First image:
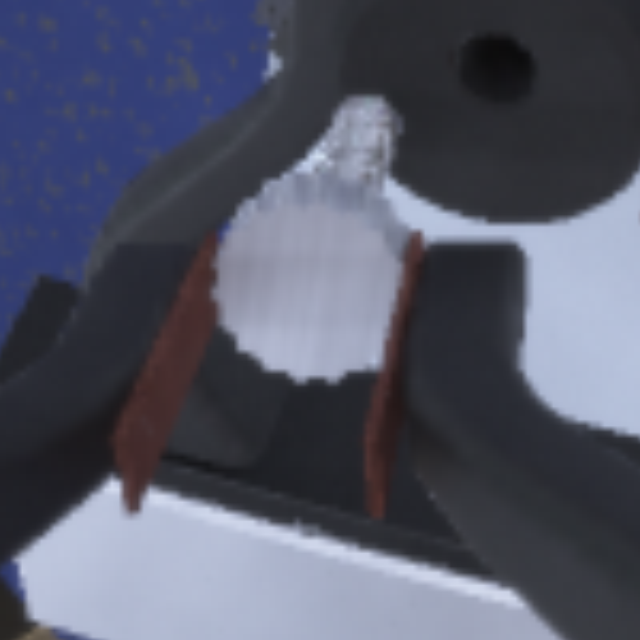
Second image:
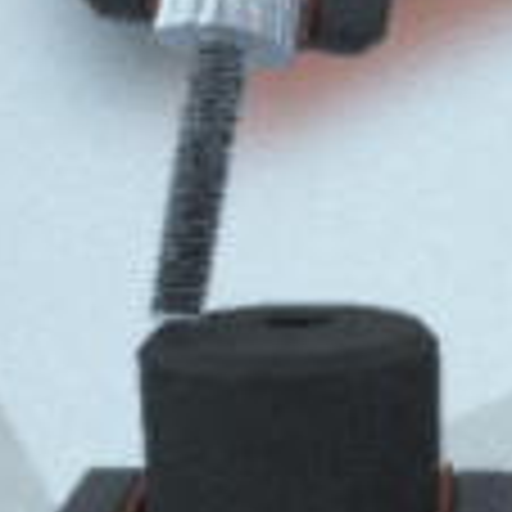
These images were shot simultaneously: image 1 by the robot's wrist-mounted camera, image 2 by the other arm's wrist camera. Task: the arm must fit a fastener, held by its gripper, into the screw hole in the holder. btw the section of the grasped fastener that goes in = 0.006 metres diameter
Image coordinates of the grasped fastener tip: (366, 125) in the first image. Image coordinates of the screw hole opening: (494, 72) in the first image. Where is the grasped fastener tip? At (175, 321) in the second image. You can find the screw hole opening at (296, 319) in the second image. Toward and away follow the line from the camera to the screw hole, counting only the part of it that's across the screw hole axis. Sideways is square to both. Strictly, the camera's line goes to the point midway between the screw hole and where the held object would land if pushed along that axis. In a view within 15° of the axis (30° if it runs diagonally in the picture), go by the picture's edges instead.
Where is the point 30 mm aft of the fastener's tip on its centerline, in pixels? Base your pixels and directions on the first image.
(316, 273)

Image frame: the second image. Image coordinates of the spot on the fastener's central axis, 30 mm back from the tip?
(228, 22)

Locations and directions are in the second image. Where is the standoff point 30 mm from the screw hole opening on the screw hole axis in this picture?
(290, 18)

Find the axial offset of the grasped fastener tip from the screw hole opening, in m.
0.0014 m

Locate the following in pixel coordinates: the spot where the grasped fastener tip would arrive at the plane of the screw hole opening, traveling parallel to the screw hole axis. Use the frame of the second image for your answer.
(176, 335)

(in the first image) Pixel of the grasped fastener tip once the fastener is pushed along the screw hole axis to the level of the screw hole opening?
(370, 116)

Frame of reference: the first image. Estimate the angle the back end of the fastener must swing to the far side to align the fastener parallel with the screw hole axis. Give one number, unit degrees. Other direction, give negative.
18

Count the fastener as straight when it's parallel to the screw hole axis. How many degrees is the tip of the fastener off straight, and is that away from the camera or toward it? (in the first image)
18°, away from the camera

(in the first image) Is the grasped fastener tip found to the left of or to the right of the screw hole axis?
Left

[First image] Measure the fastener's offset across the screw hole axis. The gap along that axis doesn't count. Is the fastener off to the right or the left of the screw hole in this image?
The left

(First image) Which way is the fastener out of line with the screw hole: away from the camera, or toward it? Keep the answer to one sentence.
It is out of line away from the camera.

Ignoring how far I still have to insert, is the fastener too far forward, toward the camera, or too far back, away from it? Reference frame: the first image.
It's too far back.

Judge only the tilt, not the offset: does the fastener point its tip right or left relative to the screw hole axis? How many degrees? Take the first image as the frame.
Left, 3°

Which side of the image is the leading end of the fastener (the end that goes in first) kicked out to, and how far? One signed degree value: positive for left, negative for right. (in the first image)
3°

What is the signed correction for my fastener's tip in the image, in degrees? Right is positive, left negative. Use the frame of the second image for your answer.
11°

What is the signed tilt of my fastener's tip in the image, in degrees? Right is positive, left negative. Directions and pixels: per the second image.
-11°
